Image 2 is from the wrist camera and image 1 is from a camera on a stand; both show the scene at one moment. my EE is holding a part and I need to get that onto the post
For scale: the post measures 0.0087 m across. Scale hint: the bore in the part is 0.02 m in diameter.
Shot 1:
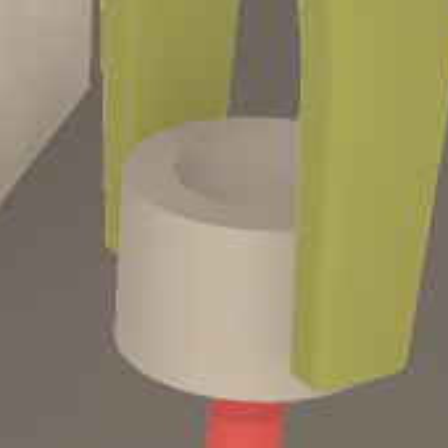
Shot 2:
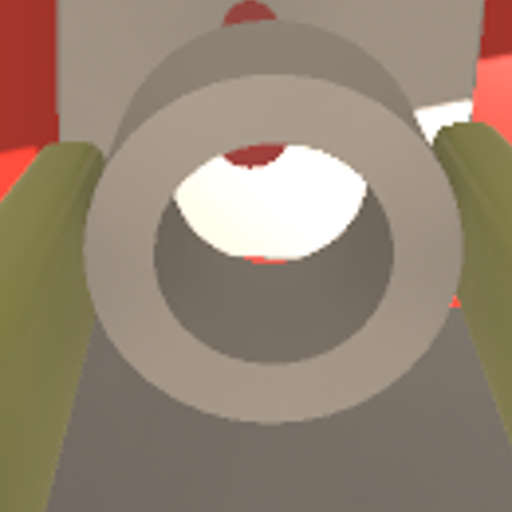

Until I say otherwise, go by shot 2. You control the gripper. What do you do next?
It's lined up and straight, so push it straight on.
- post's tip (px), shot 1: (247, 393)
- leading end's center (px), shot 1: (251, 340)
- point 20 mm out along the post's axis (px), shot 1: (258, 236)
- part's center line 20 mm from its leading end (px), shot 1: (263, 179)
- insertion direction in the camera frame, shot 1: [0.00, 0.83, 0.55]
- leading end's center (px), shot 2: (269, 172)
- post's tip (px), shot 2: (250, 136)
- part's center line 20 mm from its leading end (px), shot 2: (273, 253)
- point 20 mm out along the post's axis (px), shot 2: (251, 205)
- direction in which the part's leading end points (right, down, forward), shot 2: [-0.02, -0.29, 0.96]
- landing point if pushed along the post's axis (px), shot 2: (268, 146)
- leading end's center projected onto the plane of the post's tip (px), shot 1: (247, 402)
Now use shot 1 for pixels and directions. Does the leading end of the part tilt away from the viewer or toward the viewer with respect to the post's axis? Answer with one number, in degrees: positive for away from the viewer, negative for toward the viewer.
0.0
